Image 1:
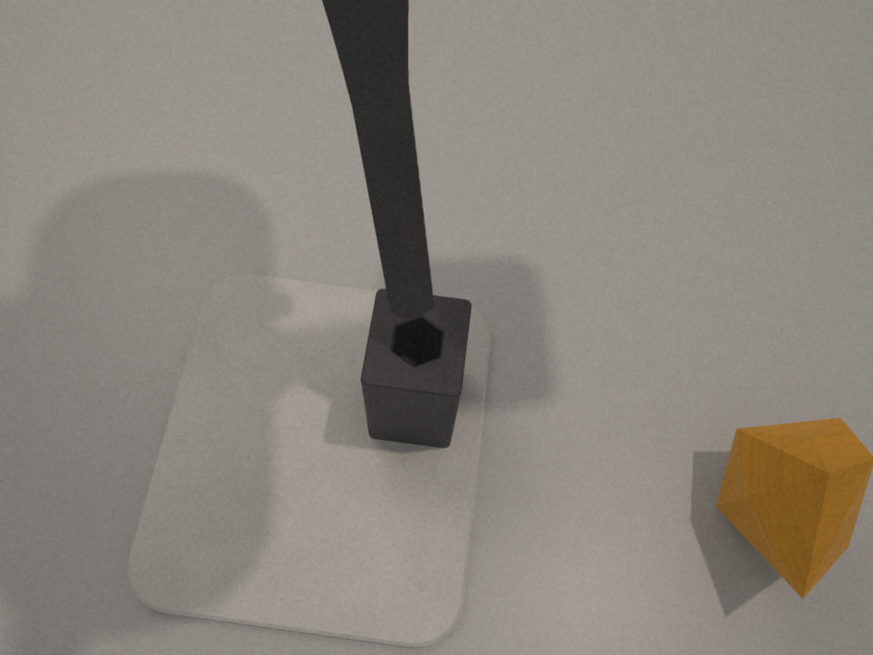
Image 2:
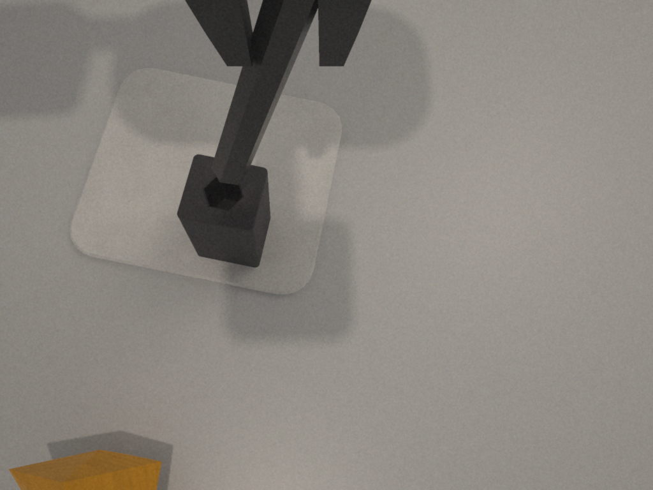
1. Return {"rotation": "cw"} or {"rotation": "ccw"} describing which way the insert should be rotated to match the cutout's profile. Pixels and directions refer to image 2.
{"rotation": "cw"}
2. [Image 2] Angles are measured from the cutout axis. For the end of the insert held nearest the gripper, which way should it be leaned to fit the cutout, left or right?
left
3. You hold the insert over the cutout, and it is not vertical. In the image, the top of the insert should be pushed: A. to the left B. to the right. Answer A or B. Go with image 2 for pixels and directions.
A
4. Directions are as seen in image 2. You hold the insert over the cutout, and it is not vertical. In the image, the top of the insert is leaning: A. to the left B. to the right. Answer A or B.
B
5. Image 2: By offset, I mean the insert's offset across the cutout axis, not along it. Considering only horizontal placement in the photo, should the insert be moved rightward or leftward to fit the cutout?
It should be moved leftward.
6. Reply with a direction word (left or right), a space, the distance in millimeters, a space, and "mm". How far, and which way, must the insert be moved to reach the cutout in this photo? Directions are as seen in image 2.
left 3 mm
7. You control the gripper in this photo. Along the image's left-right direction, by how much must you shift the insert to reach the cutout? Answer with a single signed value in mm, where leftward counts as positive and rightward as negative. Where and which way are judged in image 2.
+3 mm
